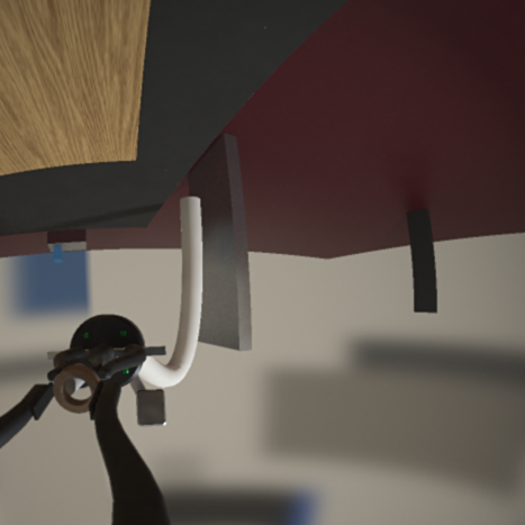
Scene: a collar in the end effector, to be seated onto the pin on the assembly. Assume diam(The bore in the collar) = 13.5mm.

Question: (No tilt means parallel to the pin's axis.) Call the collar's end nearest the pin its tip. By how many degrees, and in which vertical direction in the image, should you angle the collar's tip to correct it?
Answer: 12.1° down

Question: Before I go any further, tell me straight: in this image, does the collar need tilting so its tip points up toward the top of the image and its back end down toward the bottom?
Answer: No

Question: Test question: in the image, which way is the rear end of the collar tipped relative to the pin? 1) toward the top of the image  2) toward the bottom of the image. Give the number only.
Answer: 2

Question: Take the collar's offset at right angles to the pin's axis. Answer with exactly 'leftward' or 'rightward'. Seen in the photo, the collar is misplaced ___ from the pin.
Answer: rightward

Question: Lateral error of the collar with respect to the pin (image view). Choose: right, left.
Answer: Right
